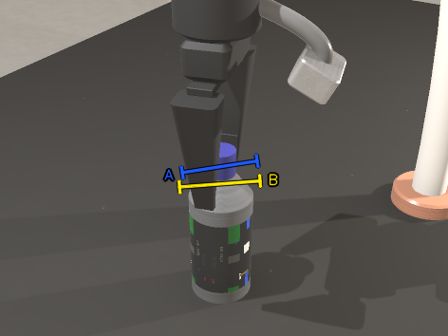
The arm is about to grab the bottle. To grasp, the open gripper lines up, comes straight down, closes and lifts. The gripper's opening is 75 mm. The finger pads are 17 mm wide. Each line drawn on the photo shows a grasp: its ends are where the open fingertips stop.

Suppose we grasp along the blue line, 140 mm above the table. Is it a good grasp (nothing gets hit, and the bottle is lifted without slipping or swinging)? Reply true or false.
true
